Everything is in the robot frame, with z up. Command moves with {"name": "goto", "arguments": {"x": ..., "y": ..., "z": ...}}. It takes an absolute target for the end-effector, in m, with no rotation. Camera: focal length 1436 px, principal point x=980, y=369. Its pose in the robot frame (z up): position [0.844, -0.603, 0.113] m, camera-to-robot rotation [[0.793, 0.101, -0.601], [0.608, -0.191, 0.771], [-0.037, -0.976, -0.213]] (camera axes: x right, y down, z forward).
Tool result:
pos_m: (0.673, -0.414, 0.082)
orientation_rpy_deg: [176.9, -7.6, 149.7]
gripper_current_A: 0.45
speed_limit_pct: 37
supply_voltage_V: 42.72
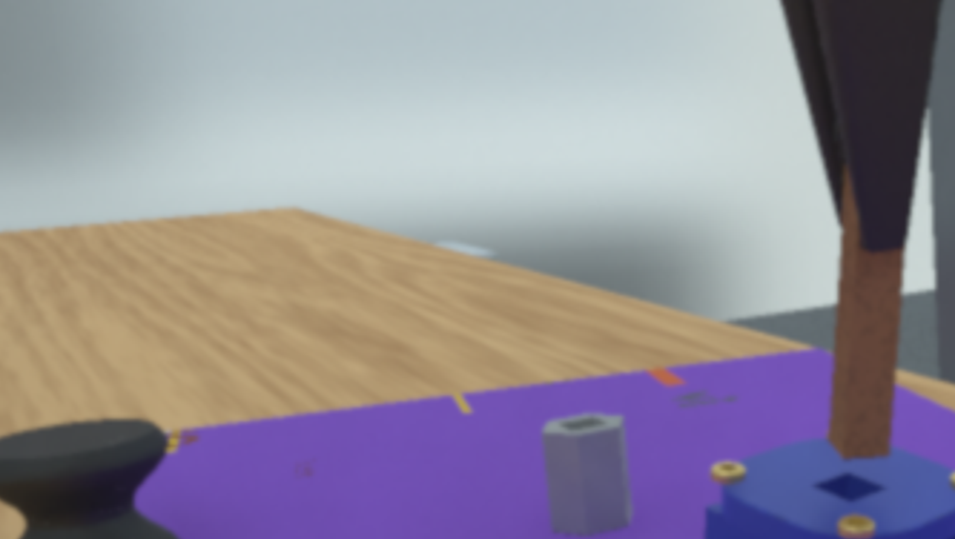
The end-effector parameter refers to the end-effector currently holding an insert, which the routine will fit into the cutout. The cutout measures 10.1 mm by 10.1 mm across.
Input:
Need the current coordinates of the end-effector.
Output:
(0.673, -0.414, 0.082)

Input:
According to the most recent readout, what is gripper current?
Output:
0.45 A
